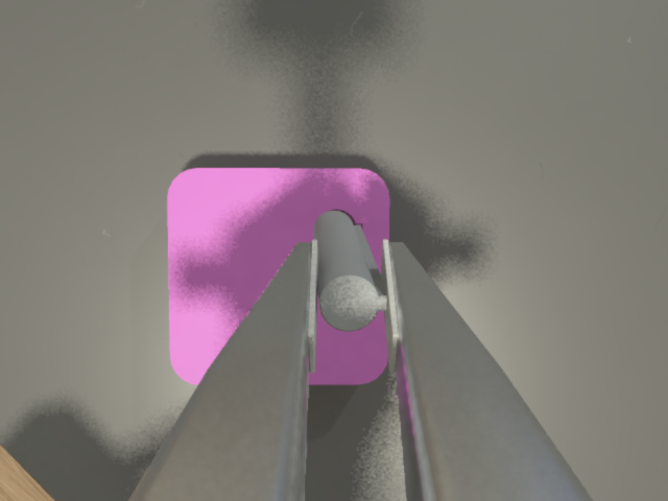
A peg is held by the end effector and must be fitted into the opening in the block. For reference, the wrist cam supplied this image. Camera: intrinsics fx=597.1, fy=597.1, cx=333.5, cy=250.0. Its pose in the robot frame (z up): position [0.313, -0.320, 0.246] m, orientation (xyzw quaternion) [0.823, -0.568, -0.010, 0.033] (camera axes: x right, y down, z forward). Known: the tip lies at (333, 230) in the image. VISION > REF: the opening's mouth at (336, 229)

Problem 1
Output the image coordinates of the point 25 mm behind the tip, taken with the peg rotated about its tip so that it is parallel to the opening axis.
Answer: (335, 232)

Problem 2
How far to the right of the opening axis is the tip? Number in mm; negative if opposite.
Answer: -1.3

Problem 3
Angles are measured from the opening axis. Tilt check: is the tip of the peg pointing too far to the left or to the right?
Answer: left

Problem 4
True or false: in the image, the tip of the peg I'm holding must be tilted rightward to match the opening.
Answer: True

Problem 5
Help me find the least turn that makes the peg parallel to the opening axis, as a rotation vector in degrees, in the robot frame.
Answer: [-6, 11, 0]

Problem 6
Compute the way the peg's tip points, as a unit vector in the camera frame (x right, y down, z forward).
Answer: [-0.05, -0.27, 0.96]

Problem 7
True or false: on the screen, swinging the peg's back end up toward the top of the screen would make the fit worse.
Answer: False

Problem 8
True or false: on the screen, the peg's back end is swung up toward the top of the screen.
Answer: False

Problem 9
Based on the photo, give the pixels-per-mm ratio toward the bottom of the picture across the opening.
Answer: 2.9

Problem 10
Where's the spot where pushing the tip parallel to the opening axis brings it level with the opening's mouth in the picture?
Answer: (332, 228)

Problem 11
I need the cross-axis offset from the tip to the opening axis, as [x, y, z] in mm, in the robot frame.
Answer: [0.4, -1.2, 0.0]

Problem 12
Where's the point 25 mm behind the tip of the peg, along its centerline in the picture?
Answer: (338, 251)

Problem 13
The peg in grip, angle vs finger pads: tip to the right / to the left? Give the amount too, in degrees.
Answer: 3° left
